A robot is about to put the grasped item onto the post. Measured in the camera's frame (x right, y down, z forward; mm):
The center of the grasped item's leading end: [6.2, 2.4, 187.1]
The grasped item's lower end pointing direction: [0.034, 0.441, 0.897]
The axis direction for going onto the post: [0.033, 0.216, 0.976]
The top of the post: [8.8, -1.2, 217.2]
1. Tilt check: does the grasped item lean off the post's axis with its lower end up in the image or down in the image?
down
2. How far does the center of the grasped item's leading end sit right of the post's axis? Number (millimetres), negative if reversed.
-2
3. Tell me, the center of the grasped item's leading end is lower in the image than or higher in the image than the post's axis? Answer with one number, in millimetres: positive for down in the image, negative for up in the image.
+10
